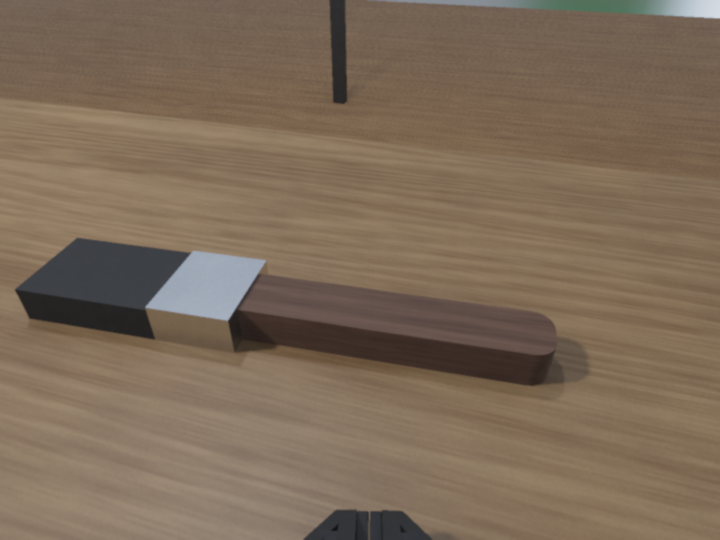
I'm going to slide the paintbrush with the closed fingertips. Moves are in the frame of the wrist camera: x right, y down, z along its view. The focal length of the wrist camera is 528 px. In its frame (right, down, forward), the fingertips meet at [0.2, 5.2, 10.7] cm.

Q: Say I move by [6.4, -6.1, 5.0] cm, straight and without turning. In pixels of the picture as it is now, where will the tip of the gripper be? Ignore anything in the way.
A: [582, 239]

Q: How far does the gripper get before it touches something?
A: All the way
